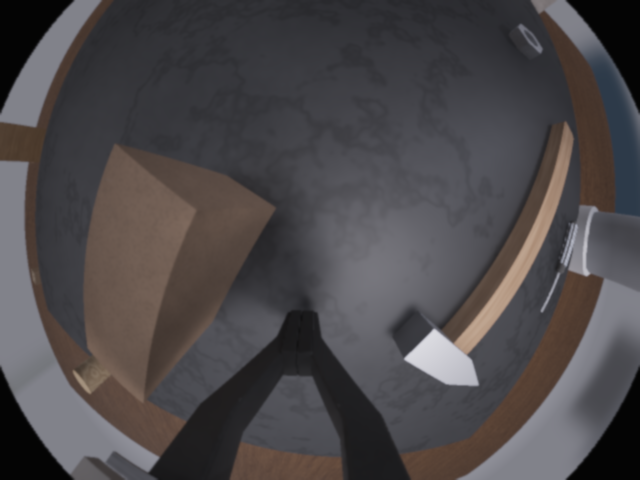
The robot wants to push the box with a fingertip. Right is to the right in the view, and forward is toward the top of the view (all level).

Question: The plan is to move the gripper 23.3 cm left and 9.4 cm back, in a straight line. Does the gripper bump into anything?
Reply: Yes

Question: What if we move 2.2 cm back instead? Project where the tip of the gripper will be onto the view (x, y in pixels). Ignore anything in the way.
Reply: (304, 350)

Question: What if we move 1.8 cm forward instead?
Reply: (302, 293)
